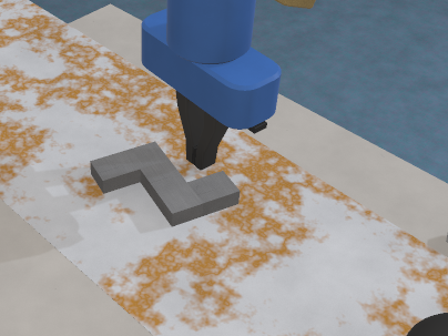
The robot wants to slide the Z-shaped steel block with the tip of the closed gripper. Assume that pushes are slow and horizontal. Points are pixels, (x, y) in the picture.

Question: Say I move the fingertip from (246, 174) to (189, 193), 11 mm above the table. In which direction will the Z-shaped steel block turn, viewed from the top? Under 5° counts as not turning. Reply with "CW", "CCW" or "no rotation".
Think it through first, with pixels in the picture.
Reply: In the picture, it goes mostly left.
The center of mass is at (163, 182).
The push's line passes below the center of mass.
Pushing left, below the center of mass, turns it clockwise.
Answer: CW
